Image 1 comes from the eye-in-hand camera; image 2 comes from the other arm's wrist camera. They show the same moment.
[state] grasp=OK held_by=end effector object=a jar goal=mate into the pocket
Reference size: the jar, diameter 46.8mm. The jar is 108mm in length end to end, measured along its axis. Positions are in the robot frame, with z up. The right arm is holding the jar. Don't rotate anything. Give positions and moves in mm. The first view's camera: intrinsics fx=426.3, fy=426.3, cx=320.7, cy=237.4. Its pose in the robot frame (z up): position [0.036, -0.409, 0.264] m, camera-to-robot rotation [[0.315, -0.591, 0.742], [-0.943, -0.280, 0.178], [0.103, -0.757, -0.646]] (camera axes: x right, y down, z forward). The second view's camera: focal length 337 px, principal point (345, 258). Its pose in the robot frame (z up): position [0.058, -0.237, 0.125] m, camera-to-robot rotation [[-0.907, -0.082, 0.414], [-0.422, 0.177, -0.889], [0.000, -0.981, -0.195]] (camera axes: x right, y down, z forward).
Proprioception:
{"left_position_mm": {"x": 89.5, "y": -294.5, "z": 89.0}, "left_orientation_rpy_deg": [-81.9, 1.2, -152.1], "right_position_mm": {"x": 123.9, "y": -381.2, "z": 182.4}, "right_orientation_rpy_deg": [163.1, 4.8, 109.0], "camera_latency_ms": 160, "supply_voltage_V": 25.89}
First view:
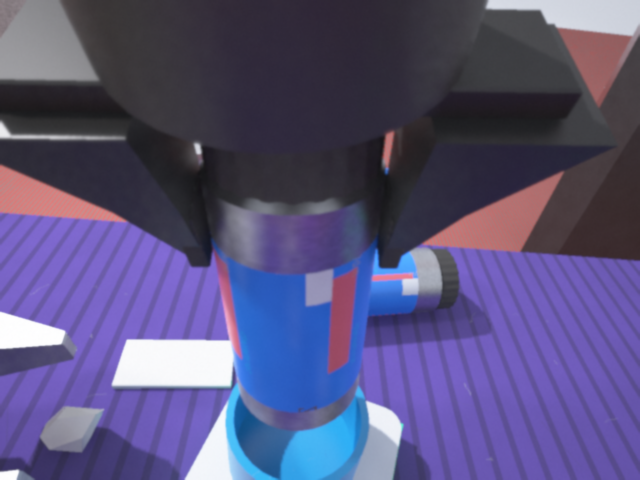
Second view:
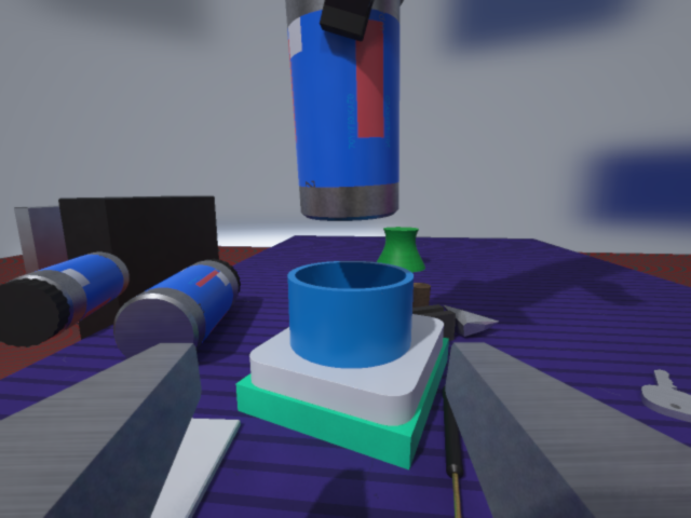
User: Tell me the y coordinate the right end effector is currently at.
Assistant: -381.2
